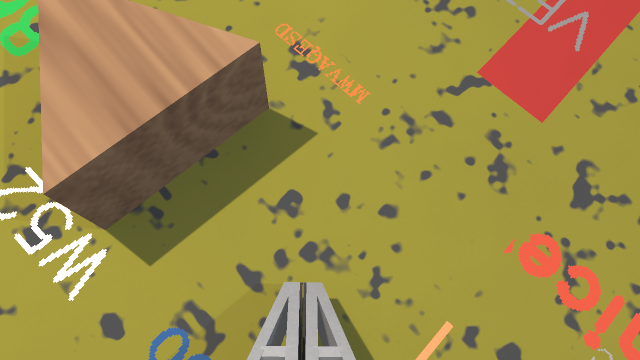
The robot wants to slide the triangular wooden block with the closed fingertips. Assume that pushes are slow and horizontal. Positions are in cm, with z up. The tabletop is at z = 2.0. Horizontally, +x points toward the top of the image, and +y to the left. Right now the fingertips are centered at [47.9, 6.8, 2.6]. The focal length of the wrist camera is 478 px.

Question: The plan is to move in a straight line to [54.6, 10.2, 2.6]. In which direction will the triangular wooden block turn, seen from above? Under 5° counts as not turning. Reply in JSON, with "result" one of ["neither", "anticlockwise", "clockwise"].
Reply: {"result": "anticlockwise"}

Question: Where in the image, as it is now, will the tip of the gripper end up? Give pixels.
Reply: [195, 76]

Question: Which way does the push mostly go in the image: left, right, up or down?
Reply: up

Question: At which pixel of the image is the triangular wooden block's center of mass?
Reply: [138, 97]

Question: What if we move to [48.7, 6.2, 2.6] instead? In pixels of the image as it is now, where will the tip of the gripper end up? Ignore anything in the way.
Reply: [322, 265]

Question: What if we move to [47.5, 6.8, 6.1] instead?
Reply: [302, 299]

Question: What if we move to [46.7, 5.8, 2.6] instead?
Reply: [338, 340]

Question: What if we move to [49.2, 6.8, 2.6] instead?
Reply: [303, 249]
